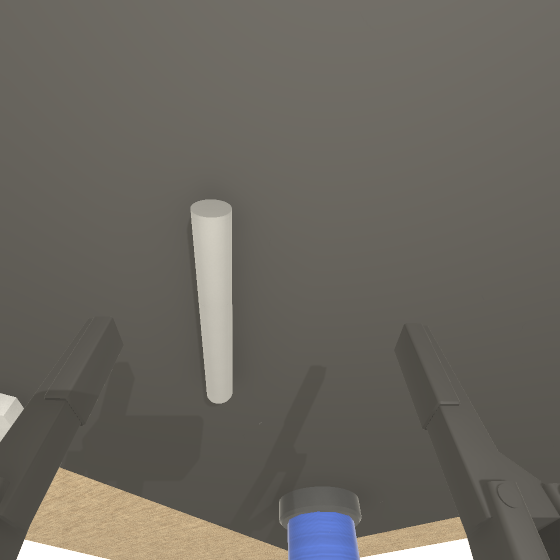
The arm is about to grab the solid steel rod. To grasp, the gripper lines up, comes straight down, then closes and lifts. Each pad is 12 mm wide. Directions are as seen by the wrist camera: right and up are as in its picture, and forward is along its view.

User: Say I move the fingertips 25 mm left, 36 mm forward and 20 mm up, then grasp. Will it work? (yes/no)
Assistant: no

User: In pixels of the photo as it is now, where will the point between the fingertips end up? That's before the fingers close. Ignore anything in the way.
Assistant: (213, 279)

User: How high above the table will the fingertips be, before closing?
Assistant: 13 mm

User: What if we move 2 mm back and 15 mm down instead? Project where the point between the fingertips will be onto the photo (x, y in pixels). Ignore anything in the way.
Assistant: (260, 377)

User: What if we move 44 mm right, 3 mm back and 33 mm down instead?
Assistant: (384, 427)

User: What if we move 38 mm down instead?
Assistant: (260, 437)

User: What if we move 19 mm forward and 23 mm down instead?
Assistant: (263, 381)

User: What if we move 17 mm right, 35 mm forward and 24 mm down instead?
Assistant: (300, 372)

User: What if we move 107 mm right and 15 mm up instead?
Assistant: (557, 292)

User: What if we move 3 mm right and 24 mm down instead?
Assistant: (268, 401)
